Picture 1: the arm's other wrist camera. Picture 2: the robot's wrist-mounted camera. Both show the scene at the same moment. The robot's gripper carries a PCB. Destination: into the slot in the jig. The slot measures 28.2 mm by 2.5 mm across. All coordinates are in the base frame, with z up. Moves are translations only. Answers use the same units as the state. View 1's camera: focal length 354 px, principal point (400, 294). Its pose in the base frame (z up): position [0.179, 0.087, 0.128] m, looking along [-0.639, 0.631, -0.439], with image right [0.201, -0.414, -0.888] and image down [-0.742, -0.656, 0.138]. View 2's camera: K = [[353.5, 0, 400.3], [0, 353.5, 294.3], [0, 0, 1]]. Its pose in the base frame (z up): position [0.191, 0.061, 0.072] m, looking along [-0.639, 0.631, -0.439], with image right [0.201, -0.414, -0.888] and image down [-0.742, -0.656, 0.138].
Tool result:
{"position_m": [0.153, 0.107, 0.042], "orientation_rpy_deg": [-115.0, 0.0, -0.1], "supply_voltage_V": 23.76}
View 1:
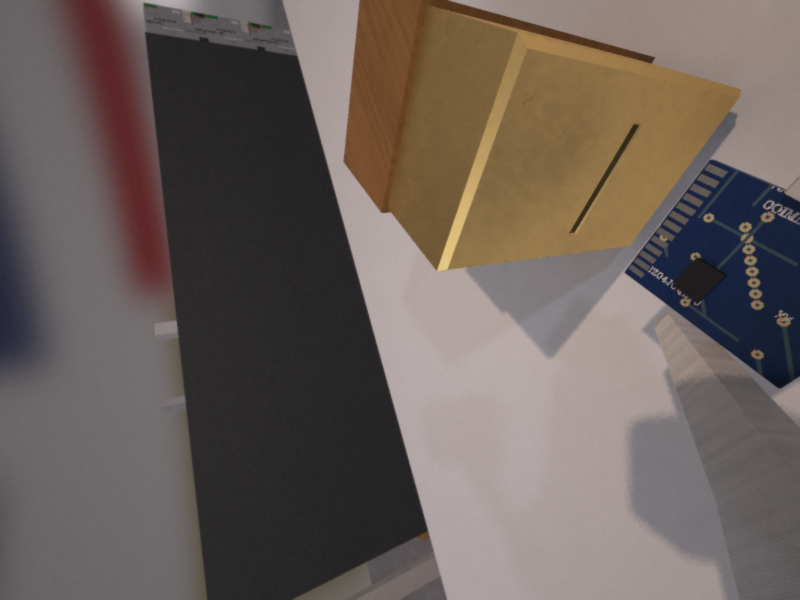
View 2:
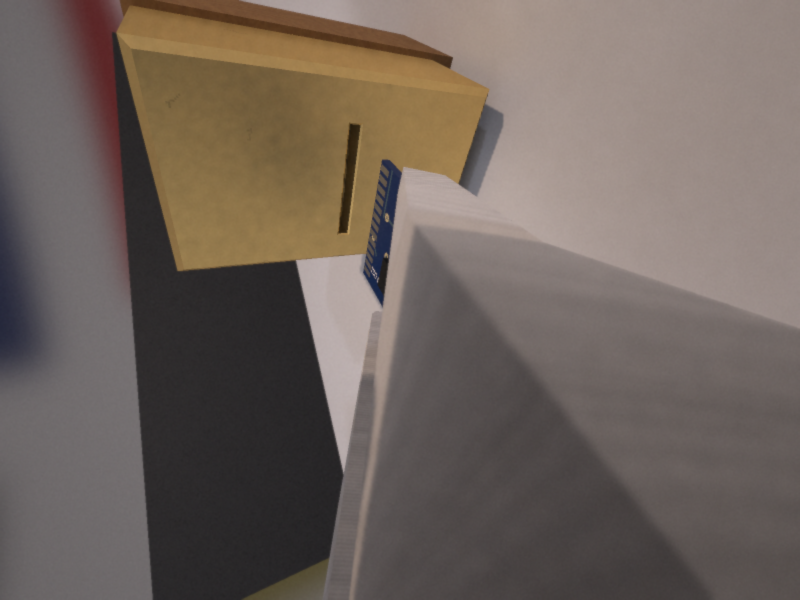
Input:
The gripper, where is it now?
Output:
[0.153, 0.107, 0.042]
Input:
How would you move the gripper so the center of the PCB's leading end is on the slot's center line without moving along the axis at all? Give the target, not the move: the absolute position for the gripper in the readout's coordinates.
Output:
[0.153, 0.107, 0.042]
